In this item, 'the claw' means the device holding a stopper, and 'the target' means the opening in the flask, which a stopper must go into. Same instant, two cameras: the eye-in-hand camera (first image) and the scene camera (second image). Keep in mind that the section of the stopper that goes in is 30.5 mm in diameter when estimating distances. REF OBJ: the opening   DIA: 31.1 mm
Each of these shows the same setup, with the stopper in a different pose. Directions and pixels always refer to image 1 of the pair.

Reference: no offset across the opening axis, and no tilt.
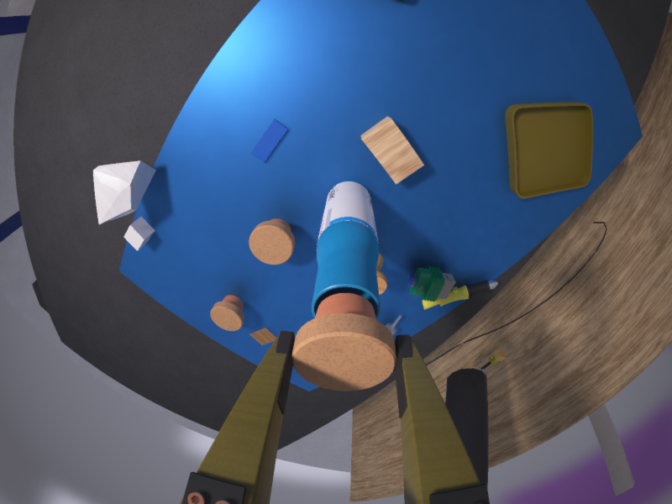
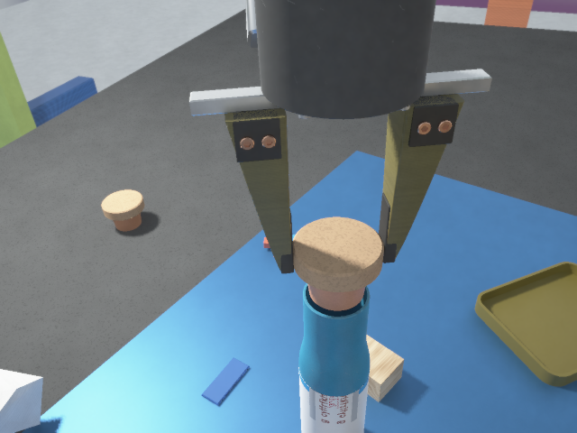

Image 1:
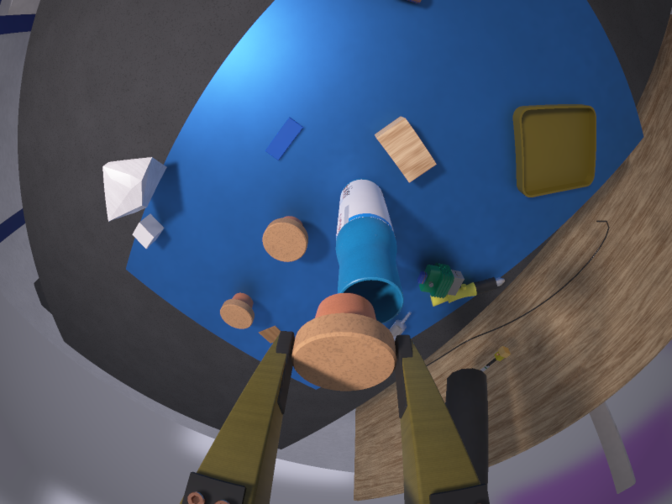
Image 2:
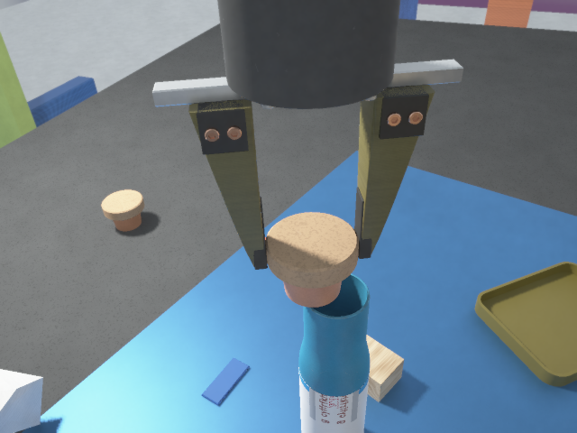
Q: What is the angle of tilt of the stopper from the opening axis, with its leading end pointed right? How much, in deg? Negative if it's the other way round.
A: 0.0

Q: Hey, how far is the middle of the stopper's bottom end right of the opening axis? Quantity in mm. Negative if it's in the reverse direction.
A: -12

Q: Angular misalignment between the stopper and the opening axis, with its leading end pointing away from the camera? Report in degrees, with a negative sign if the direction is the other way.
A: 0.0

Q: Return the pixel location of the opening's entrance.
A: [370, 304]

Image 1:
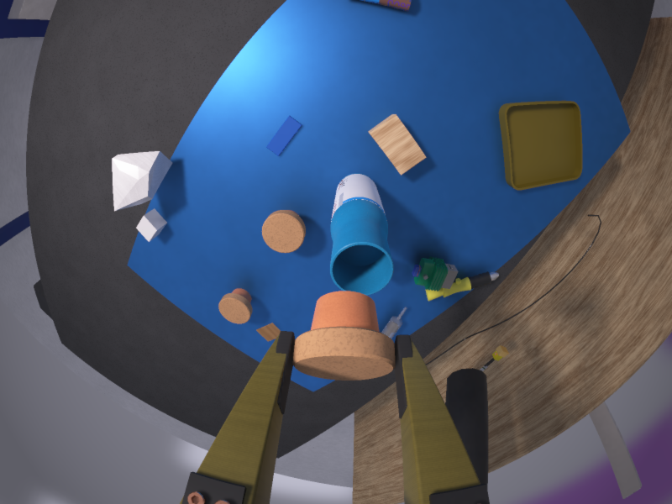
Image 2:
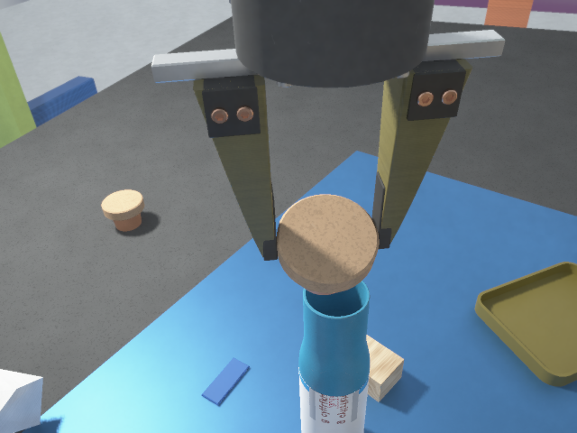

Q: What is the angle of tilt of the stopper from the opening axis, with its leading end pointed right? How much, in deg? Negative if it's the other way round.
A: 0.6

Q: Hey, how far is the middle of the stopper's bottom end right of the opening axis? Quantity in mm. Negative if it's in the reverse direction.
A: -8

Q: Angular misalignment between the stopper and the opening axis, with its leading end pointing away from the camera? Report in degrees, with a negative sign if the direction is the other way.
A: -21.7

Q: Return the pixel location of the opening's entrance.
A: [361, 270]

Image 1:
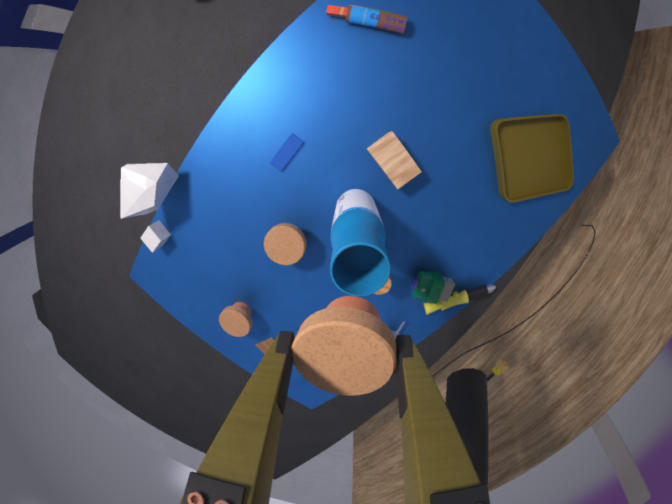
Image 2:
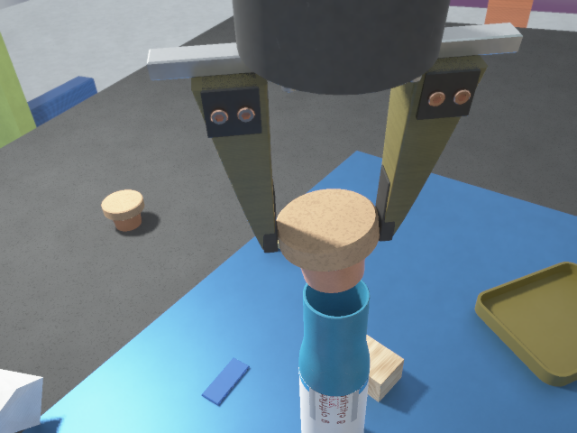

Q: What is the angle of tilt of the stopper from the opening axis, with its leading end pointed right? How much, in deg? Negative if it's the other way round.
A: 7.3

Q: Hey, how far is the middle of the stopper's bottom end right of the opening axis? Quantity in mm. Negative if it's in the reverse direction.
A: -5

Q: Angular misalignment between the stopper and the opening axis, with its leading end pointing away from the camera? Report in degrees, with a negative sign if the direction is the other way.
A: 1.0

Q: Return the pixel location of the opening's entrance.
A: [360, 271]
